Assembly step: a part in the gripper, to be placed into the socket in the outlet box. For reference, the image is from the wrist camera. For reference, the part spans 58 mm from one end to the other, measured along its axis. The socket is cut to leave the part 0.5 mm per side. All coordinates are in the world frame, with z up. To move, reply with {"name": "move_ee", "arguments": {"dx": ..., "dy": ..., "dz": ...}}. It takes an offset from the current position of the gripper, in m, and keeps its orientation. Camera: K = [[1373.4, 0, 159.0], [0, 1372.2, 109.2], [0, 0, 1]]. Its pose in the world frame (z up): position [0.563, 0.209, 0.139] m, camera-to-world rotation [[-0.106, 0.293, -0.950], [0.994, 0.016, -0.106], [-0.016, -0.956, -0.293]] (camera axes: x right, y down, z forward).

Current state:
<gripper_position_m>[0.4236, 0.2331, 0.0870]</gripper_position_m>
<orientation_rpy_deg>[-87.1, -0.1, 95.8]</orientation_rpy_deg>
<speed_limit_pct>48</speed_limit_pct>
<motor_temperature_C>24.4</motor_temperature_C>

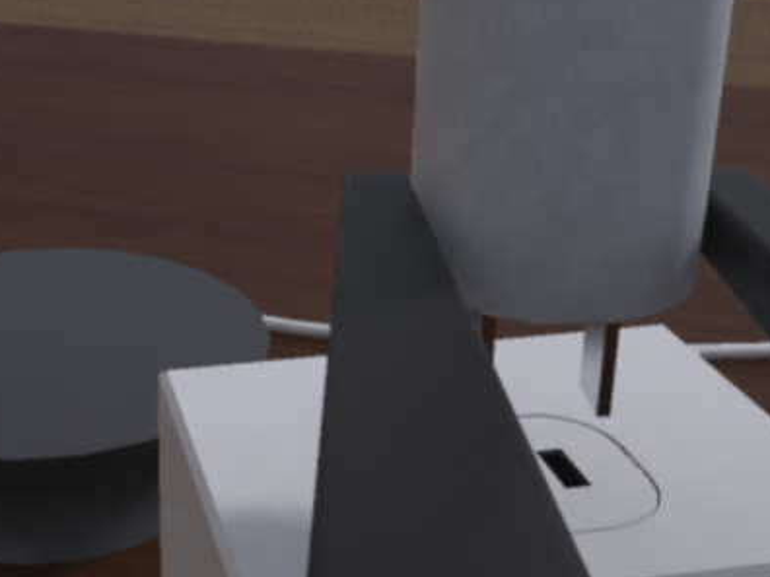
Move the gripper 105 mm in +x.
{"name": "move_ee", "arguments": {"dx": 0.1050, "dy": 0.0000, "dz": 0.0000}}
